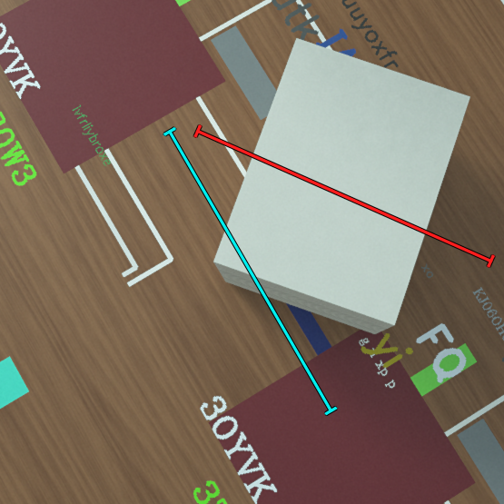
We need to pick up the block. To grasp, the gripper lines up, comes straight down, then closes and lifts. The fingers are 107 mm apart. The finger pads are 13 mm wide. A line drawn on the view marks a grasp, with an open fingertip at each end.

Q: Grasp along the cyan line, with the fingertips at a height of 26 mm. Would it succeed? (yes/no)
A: no
